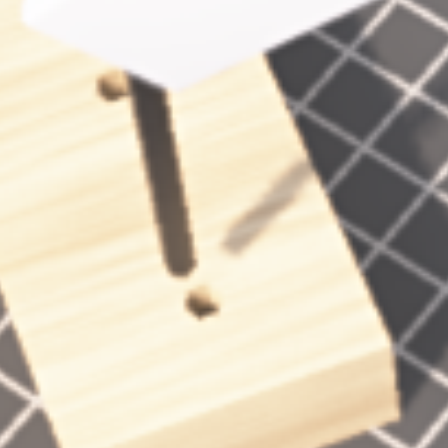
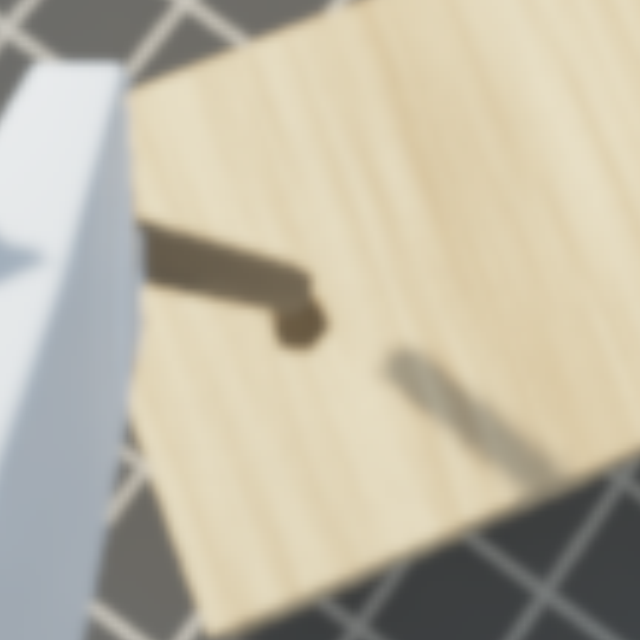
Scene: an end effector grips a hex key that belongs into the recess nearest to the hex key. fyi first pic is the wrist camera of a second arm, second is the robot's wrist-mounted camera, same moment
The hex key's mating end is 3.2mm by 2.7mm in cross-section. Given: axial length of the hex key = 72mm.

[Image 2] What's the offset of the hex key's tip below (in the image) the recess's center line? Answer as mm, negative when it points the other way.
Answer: -1.2
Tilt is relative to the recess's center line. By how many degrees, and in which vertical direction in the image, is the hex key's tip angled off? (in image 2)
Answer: 4.4° up
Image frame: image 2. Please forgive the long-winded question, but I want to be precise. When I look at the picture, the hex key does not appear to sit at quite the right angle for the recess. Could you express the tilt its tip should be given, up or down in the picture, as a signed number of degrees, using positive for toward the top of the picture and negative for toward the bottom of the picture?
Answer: -4.4°
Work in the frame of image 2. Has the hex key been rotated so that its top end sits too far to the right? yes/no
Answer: no
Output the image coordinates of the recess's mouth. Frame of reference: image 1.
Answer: [203, 301]
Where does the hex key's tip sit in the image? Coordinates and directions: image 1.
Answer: [180, 264]
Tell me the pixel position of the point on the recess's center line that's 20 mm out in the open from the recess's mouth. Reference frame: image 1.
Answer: [171, 177]
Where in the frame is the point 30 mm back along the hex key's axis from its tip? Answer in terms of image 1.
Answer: [150, 109]
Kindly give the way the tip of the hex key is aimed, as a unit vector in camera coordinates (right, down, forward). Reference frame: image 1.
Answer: [-0.05, 0.19, 0.98]
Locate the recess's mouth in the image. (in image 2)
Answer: [299, 323]
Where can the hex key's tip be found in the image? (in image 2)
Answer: [292, 288]
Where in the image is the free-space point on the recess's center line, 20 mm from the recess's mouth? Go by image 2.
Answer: [272, 277]
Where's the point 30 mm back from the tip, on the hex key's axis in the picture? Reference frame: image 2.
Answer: [147, 253]
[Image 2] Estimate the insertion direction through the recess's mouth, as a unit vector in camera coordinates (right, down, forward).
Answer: [-0.06, 0.34, 0.94]
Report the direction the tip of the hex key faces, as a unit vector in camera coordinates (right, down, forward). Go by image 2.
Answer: [0.09, 0.27, 0.96]
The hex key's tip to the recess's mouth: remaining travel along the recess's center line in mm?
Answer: 6.4 mm
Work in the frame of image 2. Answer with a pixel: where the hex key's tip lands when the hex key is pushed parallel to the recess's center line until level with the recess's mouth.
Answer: [299, 302]
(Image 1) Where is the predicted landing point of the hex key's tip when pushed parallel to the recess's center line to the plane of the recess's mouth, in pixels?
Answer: [190, 302]
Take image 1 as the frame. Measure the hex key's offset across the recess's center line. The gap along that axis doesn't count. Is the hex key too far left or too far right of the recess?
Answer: left
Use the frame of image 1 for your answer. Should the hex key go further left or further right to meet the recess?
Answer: right
